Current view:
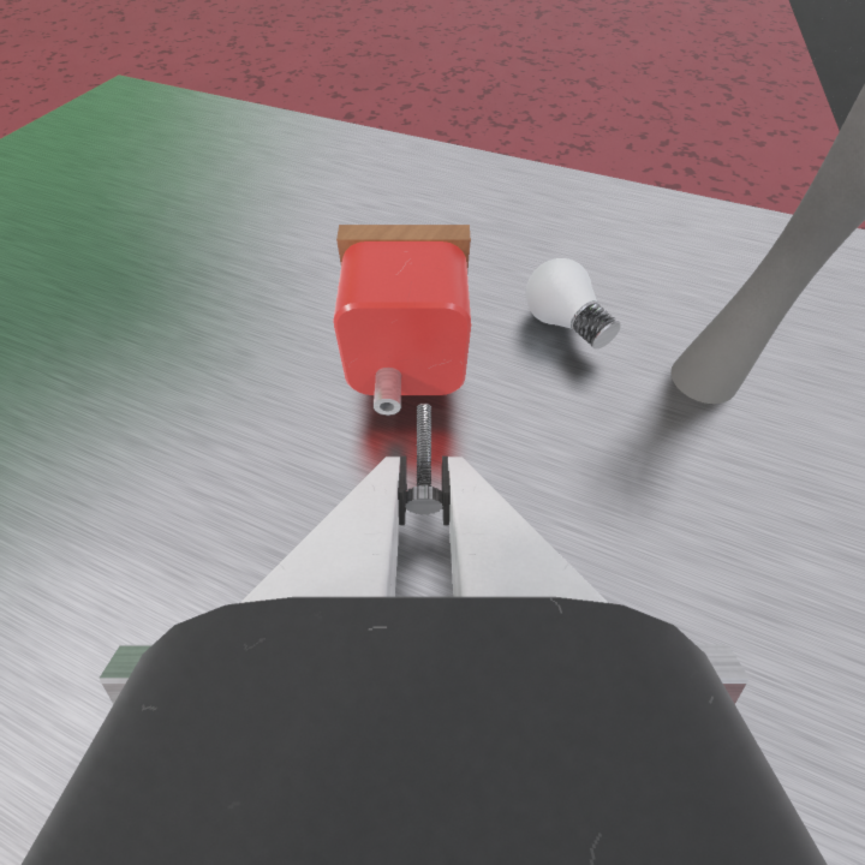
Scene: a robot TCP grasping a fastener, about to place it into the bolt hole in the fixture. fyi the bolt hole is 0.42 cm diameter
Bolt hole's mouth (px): (387, 406)
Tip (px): (424, 407)
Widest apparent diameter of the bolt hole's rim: 15 px
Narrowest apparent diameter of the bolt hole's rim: 9 px
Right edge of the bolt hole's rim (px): (394, 407)
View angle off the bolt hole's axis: 53°
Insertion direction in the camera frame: [0.00, -0.84, 0.55]
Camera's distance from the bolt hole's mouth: 13.4 cm
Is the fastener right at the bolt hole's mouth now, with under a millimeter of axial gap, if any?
Yes
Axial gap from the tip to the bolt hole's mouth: 0 mm
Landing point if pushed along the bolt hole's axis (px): (424, 406)
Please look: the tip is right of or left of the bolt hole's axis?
Right
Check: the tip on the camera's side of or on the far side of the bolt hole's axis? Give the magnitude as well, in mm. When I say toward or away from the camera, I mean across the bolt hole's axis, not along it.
1 mm to the camera's side
